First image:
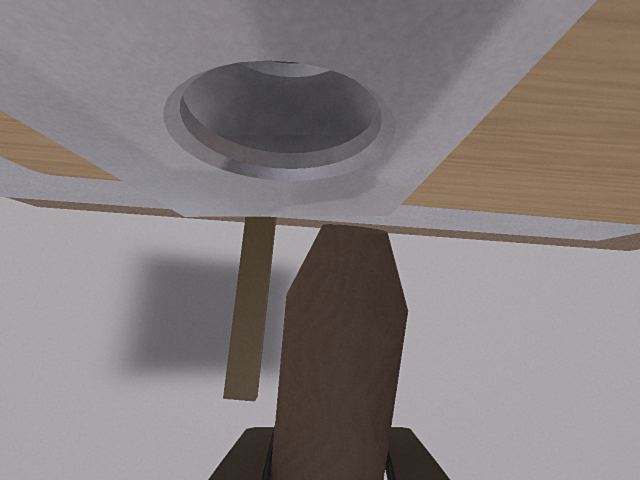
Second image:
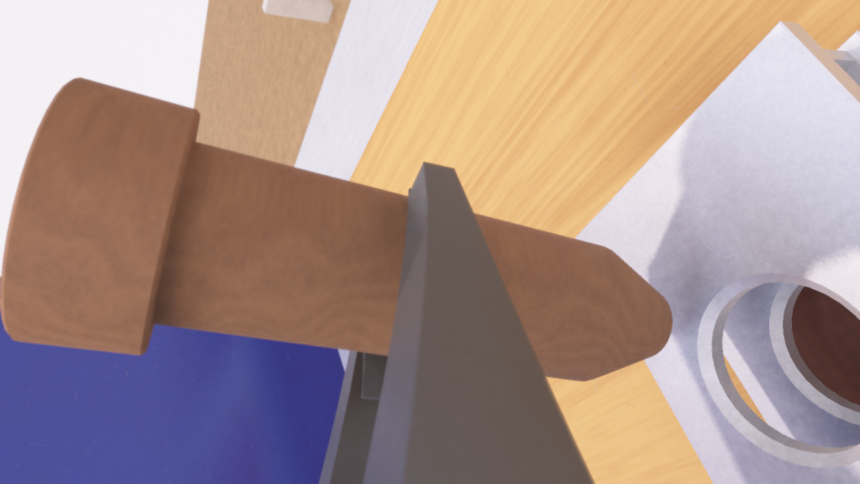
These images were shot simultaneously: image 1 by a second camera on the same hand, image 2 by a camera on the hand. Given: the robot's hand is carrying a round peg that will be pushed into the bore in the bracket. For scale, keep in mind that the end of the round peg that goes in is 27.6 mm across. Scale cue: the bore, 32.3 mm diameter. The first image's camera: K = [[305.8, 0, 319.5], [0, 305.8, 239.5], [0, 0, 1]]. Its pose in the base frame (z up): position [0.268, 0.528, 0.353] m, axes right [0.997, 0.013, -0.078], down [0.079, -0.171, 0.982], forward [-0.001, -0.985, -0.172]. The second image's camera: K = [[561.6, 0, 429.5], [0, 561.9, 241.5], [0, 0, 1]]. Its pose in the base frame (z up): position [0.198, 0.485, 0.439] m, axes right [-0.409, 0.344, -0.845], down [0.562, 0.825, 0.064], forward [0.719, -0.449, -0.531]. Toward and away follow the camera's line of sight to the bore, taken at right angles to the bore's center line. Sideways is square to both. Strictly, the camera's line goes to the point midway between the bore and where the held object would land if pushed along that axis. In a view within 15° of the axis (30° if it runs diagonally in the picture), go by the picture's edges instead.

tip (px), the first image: (354, 228)
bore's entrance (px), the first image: (284, 141)
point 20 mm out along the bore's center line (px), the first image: (282, 260)
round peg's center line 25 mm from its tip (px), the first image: (342, 334)
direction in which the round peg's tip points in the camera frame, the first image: [0.10, -0.99, -0.14]
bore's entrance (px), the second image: (782, 368)
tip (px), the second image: (645, 323)
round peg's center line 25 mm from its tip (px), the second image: (549, 304)
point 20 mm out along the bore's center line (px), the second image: (715, 393)
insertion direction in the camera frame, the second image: [0.88, -0.11, 0.47]
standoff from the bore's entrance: 11.0 mm
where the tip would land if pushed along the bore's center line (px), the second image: (679, 314)
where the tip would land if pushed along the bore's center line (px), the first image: (353, 181)

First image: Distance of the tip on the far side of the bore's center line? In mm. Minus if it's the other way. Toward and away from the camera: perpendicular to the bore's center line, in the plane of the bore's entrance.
+19.1

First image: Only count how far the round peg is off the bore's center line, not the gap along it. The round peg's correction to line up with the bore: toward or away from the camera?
Toward

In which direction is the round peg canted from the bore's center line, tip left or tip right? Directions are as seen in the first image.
right

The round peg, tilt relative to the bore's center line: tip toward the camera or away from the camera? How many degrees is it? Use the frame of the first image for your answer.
18 degrees toward

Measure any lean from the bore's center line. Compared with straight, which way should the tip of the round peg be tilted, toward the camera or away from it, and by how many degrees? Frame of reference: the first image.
Away from the camera, 18°

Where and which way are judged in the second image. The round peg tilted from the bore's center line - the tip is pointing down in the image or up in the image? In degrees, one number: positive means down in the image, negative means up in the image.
+19

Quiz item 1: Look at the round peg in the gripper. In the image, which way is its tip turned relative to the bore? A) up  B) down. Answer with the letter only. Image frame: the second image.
B
